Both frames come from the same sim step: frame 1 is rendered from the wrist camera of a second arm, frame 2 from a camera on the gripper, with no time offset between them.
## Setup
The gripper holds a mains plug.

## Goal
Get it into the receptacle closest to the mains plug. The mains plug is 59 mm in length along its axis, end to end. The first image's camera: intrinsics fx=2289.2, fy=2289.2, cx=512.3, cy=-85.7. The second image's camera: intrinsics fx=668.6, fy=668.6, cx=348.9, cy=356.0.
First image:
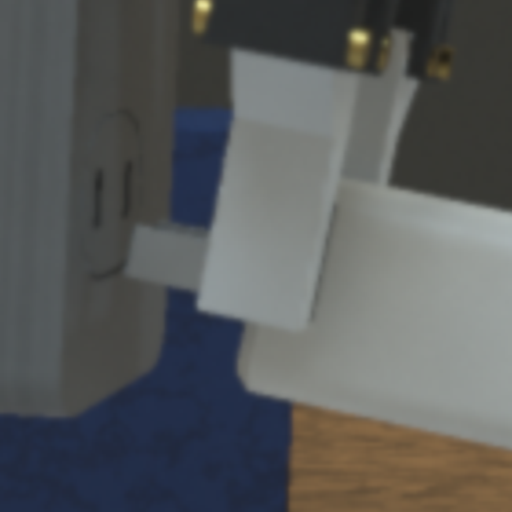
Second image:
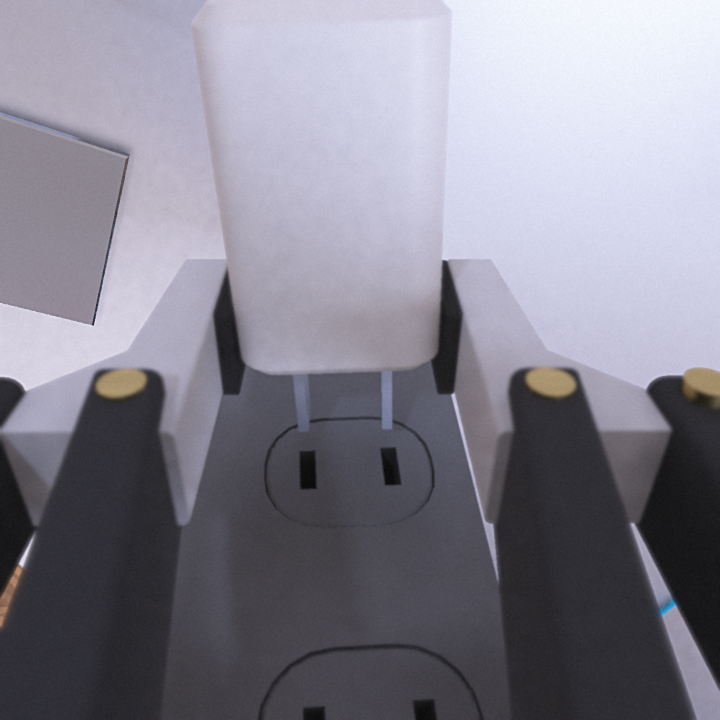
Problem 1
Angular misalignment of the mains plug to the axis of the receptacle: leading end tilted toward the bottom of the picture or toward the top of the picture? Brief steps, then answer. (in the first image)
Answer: Leading end at (140, 246)
30 mm back along its center line: (369, 296)
If it were straight, that would be at (372, 260)
The difference has a component of 36.9 px toward the bottom of the picture
At about 8.04 px/mm, that's 36.9 / 8.04 = 4.6 mm
Its back end leans asin(4.6 / 30) = 9° that way, so its leading end points toward the top of the picture
So: up

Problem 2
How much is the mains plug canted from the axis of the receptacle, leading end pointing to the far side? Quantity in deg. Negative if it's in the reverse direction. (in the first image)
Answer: -3

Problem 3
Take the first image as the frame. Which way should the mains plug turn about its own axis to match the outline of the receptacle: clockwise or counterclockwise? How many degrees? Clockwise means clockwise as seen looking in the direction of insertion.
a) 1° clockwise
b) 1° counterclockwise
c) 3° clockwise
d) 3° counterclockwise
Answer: d

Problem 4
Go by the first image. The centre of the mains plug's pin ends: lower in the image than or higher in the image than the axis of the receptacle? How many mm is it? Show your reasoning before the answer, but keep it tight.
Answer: Leading end at (140, 246), receptacle at (112, 194)
Gap along the axis ≈ 3.9 mm
Pushed straight in, it lands at (111, 244)
Its miss has a component of 50.7 px toward the bottom of the picture
Scale that way ≈ 7.92 px/mm
Offset = 50.7 / 7.92 = 6.4 mm
So: 6.4 mm lower

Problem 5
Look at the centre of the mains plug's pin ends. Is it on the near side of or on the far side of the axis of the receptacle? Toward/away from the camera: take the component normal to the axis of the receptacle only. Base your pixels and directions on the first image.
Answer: far side
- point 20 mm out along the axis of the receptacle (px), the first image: (266, 202)
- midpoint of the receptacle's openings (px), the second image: (349, 467)
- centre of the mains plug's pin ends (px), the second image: (345, 419)
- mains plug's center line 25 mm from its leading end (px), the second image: (337, 275)
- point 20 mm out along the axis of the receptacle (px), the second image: (351, 373)
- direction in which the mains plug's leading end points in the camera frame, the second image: [0.04, 0.83, 0.55]
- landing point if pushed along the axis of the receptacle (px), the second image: (345, 435)

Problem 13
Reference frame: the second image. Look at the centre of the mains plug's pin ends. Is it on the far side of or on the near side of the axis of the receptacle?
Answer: far side

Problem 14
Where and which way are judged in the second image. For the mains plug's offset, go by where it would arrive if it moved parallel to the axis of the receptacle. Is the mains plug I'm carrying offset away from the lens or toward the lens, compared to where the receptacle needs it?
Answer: It's offset away from the lens.

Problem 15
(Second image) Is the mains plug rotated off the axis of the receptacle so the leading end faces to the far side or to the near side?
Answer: near side

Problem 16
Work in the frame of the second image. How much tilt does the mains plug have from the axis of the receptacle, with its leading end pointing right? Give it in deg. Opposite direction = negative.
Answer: +3

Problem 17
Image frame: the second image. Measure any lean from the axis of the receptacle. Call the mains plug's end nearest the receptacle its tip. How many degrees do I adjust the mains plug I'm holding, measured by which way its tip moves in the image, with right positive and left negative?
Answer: -3°
